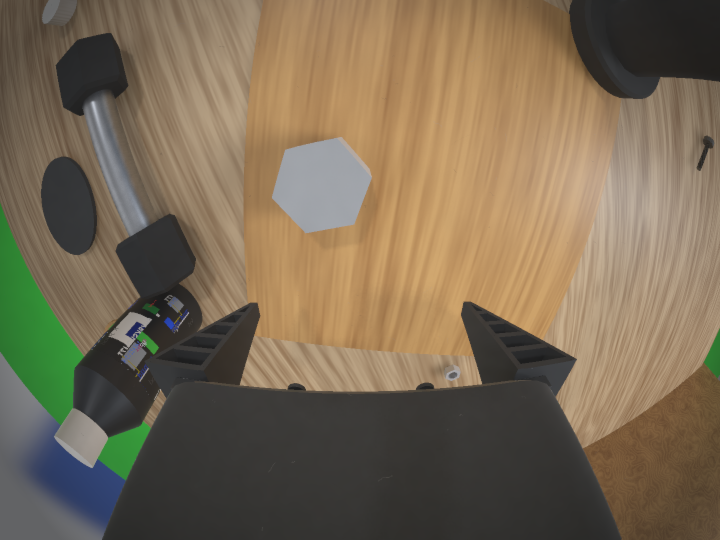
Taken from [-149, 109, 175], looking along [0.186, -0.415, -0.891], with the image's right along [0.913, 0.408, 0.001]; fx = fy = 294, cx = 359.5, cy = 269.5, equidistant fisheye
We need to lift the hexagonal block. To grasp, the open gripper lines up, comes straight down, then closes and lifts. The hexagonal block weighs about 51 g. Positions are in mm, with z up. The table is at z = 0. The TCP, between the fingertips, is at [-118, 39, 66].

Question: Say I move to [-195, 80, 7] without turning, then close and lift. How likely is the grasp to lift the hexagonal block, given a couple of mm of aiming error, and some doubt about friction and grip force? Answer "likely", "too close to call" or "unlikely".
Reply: unlikely

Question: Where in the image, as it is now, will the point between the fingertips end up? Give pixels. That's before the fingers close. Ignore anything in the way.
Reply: [266, 148]

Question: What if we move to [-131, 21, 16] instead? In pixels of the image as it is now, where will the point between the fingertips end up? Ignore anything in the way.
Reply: [328, 277]

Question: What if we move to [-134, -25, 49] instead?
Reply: [293, 362]

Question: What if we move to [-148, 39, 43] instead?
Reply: [306, 264]

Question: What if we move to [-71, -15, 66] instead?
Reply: [394, 402]

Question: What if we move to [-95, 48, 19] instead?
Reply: [401, 266]

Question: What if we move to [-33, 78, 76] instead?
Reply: [549, 313]

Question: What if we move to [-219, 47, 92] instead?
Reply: [125, 235]
